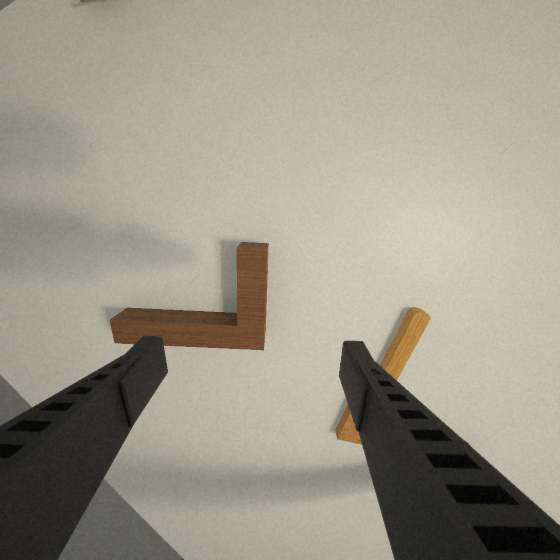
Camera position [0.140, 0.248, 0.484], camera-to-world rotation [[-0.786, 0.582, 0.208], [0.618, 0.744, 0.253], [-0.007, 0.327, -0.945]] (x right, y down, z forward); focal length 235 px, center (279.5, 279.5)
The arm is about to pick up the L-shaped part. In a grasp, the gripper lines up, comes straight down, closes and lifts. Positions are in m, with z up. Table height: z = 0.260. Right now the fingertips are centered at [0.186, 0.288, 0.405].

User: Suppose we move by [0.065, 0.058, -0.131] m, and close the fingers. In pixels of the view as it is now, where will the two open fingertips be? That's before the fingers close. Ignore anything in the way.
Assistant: [223, 345] and [289, 346]

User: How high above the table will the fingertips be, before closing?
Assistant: 0.014 m

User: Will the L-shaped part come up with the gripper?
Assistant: No

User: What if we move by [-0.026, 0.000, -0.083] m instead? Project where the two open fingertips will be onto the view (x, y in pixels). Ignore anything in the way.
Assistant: [245, 262] and [344, 264]

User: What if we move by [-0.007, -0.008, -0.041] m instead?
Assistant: [199, 292] and [325, 295]
